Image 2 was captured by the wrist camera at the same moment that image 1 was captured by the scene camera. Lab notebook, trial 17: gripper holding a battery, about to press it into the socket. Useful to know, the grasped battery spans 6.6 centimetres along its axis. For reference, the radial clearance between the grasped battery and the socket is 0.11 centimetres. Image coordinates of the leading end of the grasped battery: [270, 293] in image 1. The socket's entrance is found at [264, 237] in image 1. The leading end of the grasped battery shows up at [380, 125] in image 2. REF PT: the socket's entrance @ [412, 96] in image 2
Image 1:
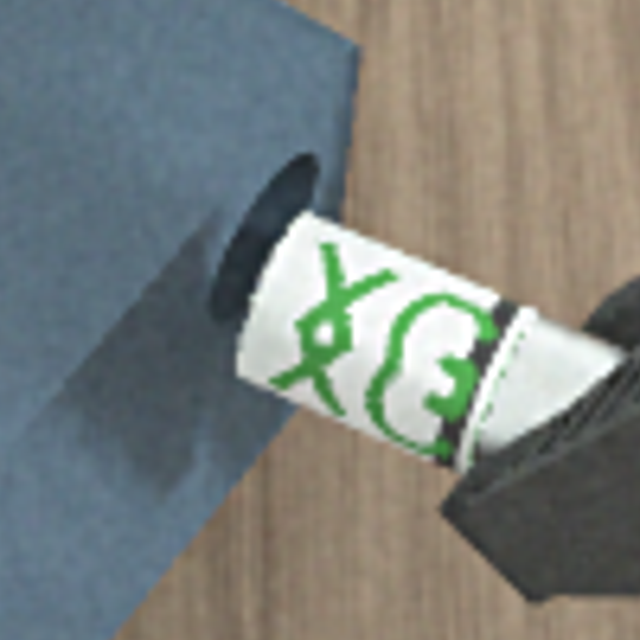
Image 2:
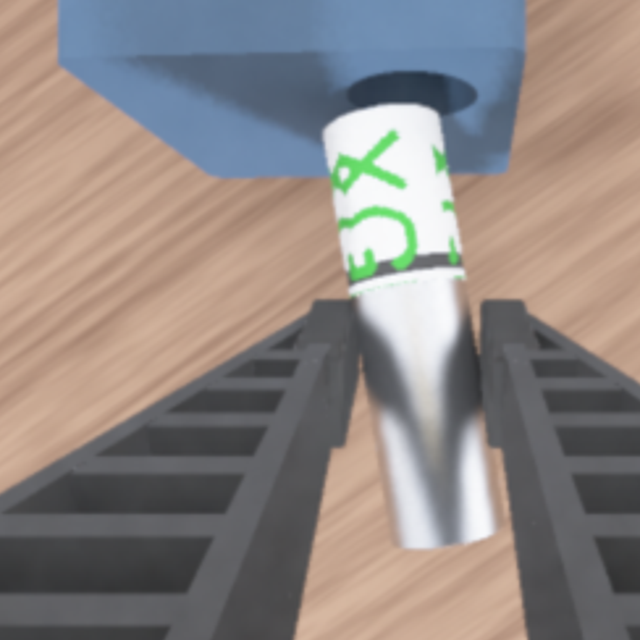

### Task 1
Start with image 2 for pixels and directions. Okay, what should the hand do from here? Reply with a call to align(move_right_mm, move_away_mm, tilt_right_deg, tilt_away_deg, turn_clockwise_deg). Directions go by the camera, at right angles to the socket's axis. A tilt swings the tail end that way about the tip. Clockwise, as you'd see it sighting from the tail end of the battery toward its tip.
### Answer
align(4.9, -1.3, -9, 0, 0)

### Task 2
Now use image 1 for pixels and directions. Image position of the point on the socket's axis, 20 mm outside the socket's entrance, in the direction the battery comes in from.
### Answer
[426, 334]

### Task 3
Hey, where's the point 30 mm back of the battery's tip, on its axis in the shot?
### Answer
[539, 411]

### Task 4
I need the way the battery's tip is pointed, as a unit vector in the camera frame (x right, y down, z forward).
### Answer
[-0.88, -0.35, 0.32]

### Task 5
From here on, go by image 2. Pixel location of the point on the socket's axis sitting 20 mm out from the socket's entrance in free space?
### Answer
[412, 224]

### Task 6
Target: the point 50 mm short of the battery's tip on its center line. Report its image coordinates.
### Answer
[433, 439]

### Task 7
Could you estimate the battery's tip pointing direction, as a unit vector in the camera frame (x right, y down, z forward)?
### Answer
[-0.16, -0.99, 0.01]

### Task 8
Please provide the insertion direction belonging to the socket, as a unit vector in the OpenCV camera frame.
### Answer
[0.00, -1.00, 0.02]

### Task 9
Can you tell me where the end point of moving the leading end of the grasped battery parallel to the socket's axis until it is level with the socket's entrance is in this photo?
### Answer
[380, 99]

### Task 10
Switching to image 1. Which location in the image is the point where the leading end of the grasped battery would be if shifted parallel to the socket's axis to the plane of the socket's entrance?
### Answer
[237, 273]

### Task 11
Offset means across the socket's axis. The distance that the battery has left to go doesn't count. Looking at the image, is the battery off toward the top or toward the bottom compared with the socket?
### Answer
It's off toward the bottom of the image.

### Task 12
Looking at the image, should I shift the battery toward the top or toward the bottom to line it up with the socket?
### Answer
Shift it toward the top of the image.
